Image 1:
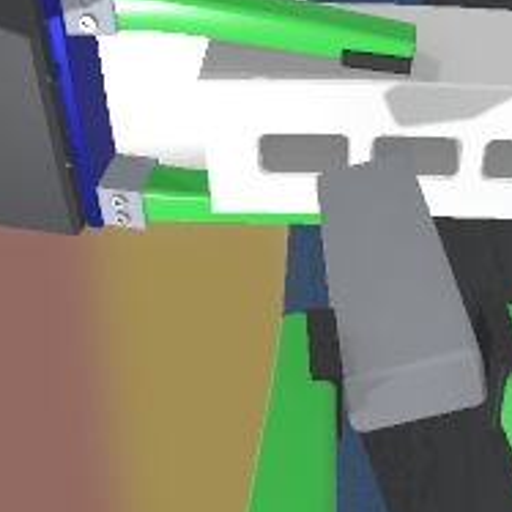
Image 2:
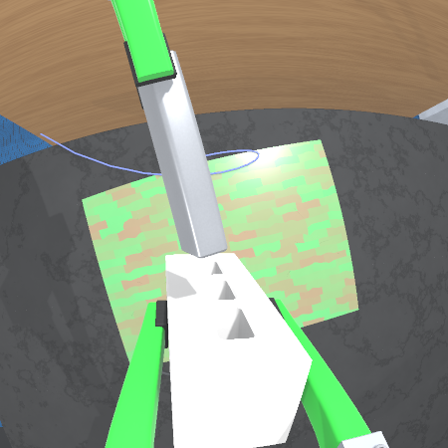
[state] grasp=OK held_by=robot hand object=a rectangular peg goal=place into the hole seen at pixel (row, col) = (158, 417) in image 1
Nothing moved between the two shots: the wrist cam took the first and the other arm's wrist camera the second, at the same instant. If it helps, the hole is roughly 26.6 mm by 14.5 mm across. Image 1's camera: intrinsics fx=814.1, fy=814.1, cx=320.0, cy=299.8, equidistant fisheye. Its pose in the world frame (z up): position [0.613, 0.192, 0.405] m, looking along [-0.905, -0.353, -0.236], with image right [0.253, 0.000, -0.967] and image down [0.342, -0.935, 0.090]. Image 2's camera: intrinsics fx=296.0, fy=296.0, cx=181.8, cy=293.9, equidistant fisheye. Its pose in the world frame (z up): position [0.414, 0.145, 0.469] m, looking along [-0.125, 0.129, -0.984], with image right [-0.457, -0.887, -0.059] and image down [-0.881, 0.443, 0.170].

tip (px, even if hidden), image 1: [366, 183]
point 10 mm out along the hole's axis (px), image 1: [419, 179]
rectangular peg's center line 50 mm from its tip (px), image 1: [390, 284]
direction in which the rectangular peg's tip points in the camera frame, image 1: [-0.06, -0.55, 0.83]
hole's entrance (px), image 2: [217, 287]
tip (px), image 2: [203, 250]
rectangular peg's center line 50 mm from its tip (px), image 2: [174, 138]
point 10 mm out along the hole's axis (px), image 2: [218, 269]
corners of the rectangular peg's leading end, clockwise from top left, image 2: [183, 251], [206, 244], [226, 250], [200, 258]
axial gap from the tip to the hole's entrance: 2.49 cm
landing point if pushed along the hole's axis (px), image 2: [202, 302]
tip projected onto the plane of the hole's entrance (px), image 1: [365, 130]

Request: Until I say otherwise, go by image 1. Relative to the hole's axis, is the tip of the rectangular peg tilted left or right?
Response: left

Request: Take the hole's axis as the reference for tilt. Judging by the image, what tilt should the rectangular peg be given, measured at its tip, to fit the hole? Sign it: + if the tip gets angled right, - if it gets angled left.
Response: 7°

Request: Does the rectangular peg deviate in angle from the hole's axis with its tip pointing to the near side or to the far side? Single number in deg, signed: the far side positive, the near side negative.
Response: 13

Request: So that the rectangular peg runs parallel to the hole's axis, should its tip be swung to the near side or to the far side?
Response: near side

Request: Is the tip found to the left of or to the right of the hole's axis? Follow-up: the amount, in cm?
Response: left, 1.49 cm

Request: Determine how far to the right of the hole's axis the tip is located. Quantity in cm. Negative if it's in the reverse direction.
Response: -1.49

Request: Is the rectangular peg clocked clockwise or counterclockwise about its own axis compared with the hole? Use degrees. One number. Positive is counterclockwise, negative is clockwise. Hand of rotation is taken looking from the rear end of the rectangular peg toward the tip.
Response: 14

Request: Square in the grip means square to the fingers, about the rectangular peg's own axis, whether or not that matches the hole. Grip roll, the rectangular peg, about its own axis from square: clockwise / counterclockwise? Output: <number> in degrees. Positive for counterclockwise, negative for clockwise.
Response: 14

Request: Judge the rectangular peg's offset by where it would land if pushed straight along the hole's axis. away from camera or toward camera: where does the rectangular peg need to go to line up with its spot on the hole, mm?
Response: away from camera, 11.2 mm

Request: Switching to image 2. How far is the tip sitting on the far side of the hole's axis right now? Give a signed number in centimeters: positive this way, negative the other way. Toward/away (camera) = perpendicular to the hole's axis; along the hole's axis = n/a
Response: -1.72

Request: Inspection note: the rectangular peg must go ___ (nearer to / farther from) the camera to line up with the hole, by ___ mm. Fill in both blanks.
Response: Farther from, 17.2 mm
